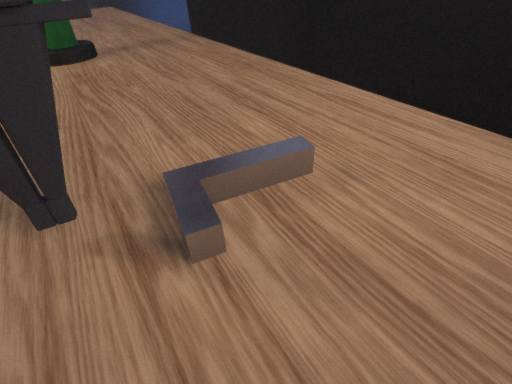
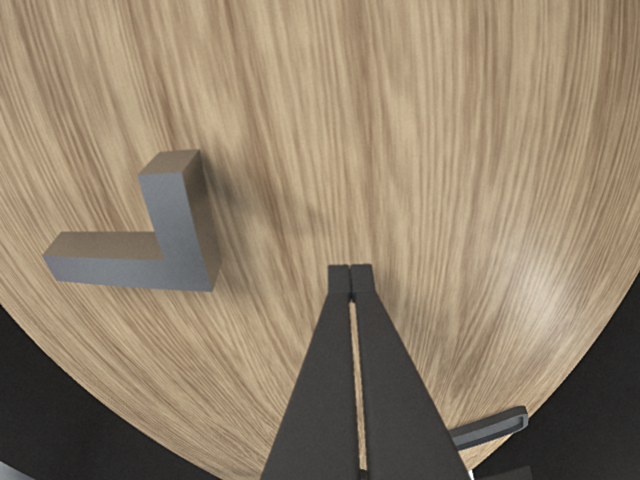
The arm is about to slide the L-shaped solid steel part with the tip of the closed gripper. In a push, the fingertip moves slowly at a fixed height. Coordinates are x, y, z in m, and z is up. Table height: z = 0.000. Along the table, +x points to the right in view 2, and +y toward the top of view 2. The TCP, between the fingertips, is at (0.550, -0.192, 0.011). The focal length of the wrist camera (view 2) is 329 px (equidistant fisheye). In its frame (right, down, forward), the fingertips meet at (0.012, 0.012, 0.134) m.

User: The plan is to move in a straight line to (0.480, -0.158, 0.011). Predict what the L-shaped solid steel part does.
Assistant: It slides, and turns counterclockwise by about 15° (seen from above).

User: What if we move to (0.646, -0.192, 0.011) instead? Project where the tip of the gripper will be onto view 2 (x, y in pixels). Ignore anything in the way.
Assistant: (542, 265)
